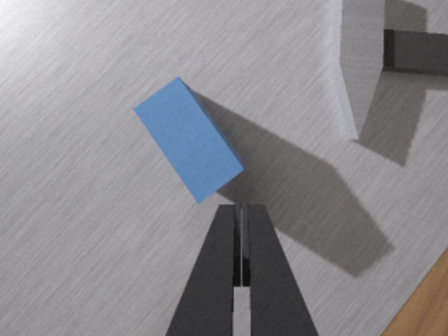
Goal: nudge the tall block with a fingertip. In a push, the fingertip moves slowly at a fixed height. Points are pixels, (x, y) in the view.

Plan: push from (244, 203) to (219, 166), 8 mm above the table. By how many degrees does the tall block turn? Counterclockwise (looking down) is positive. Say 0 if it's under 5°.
0
